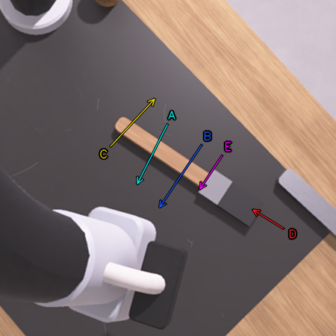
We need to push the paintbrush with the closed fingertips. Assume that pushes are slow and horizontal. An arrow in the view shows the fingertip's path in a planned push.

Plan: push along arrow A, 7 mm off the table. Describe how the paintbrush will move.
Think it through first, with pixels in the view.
The push goes from [167, 124] to [137, 183].
In the view, it goes mostly down.
The center of mass is at [195, 174].
The push's line passes left of the center of mass.
Pushing down, left of the center of mass, turns it counterclockwise.
Answer: It slides, and turns counterclockwise by about 35° (seen from above).
